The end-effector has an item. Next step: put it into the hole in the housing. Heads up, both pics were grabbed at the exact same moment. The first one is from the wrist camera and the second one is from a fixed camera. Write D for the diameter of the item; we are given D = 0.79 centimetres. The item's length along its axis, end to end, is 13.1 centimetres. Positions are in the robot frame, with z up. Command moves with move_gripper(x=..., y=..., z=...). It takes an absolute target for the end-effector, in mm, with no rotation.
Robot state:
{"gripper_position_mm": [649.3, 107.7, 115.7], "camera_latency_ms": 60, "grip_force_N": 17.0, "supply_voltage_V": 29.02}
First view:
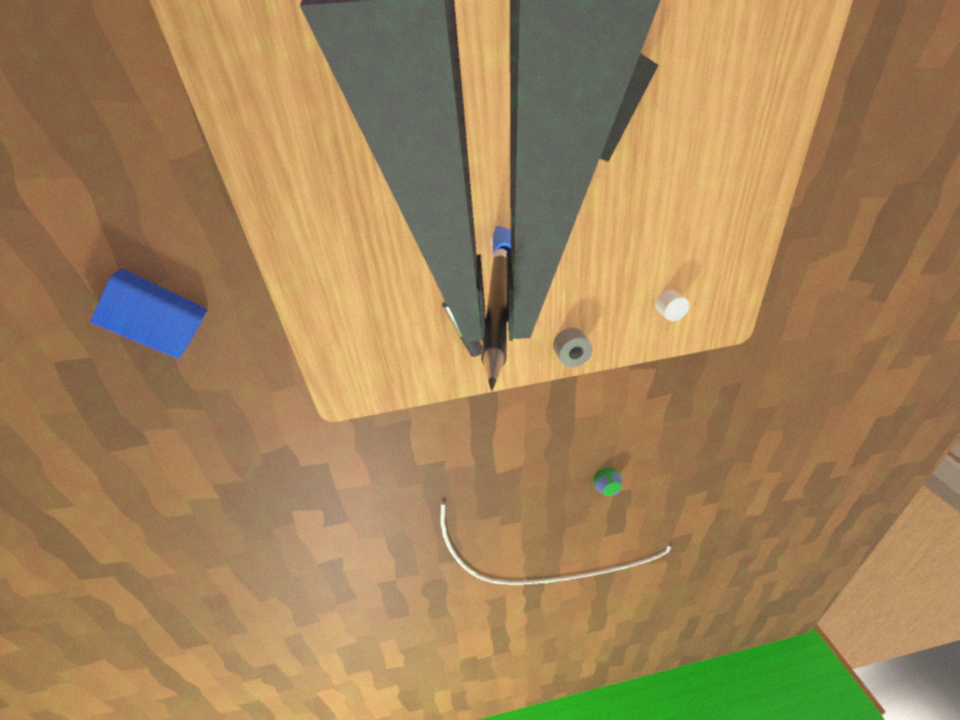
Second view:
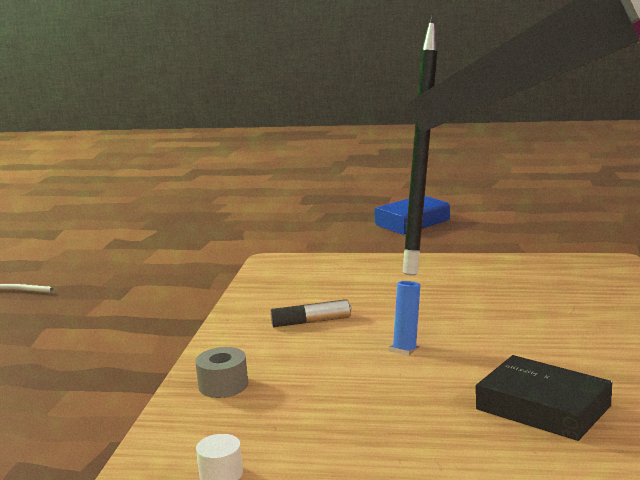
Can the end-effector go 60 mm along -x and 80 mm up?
move_gripper(x=589.3, y=107.7, z=195.7)
